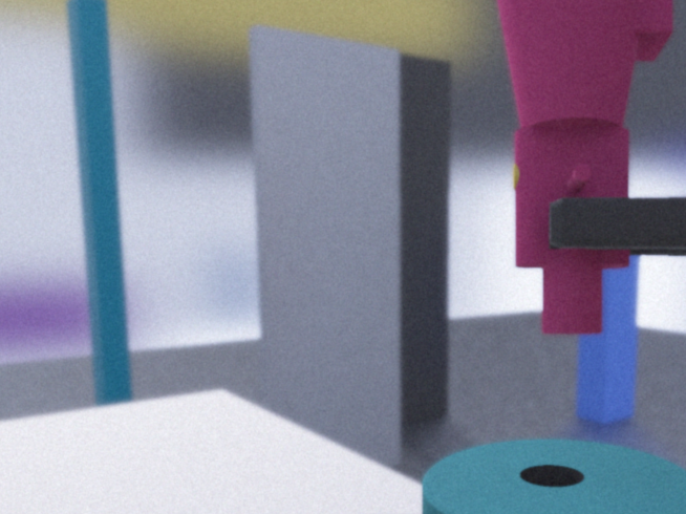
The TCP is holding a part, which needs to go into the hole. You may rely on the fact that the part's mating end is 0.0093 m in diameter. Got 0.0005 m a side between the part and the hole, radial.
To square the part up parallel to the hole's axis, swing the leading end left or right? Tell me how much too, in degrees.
left, 1.3 deg
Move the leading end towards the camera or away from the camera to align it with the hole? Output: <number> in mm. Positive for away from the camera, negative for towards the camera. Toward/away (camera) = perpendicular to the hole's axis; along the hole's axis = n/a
0.5
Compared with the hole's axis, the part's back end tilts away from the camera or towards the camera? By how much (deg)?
away, 10.9 deg
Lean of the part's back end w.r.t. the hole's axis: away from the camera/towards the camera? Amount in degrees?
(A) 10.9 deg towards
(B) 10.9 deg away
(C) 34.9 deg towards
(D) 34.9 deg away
B
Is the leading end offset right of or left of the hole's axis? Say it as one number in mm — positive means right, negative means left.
2.6
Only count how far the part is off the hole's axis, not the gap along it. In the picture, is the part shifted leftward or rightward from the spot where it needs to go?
It's shifted rightward.
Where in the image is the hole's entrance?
x=551, y=475
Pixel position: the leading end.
x=571, y=333
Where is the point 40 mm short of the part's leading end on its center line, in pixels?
x=571, y=74
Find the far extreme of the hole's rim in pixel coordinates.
x=552, y=464
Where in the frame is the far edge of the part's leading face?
x=571, y=334
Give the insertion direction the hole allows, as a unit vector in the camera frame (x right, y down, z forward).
[0.00, 0.99, 0.17]
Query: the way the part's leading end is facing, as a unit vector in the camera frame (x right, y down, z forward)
[0.00, 1.00, -0.02]
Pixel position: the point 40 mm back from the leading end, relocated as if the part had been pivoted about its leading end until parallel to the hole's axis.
x=578, y=59
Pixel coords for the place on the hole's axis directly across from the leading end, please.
x=554, y=332
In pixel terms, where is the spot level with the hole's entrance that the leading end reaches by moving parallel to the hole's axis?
x=568, y=477
